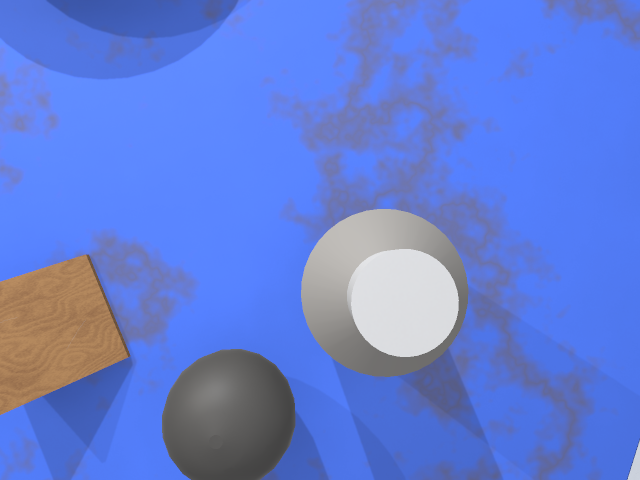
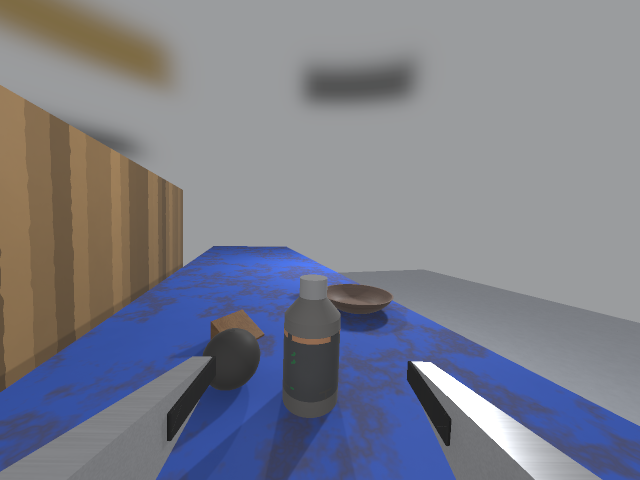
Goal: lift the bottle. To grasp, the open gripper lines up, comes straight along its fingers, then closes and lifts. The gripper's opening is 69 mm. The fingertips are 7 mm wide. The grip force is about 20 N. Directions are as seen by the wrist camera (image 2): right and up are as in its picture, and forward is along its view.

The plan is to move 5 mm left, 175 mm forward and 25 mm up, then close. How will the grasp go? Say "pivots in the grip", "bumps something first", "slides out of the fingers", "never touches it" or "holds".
never touches it

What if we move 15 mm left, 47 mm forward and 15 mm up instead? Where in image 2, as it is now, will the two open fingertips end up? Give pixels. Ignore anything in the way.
(228, 292) and (348, 295)

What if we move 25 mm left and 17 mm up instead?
(146, 319) and (338, 324)

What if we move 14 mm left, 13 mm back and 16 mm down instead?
(150, 440) and (377, 444)
